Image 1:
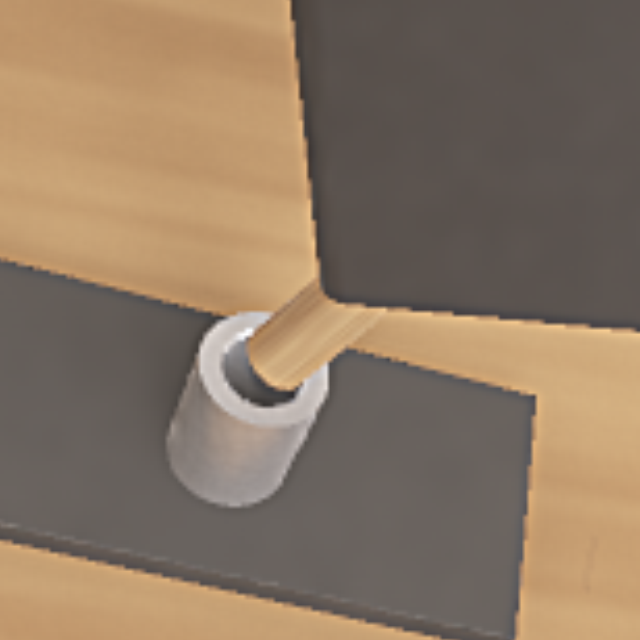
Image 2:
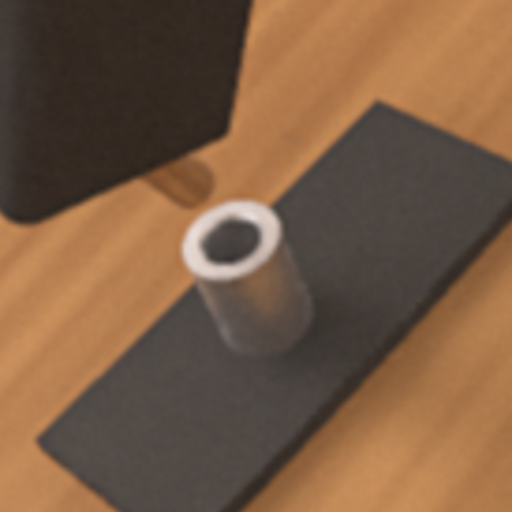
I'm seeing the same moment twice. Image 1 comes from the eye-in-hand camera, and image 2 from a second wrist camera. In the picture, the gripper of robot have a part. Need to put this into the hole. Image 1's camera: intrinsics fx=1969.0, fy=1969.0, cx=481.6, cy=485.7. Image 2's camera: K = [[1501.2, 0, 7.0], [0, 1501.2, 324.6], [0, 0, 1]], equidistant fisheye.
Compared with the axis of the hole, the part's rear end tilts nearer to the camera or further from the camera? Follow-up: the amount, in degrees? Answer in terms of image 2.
Nearer, 16°

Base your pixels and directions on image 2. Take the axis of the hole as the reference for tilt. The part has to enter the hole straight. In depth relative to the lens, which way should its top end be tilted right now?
Away from the lens

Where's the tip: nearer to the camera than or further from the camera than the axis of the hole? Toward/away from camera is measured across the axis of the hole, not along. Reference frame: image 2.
Further

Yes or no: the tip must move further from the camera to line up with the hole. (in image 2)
No

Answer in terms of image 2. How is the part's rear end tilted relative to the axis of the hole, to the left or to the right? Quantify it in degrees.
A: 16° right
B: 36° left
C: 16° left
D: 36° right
C

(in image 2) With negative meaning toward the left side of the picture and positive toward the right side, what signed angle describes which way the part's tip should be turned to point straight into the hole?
-16°
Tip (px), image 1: x=276, y=358
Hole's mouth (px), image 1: x=264, y=368
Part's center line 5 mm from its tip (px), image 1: x=319, y=322
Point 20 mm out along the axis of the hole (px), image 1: x=336, y=205
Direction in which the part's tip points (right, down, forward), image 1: [-0.64, 0.44, 0.63]
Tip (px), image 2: x=192, y=185
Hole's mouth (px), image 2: x=230, y=239
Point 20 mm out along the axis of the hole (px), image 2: x=160, y=88
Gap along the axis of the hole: 5.9 mm
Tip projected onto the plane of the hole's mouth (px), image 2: x=211, y=226
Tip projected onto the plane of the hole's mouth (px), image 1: x=256, y=401

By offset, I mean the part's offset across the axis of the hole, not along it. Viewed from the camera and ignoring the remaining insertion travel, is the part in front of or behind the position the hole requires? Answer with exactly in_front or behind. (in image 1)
in_front

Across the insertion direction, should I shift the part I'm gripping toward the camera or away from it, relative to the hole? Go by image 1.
I should shift it away from the camera.
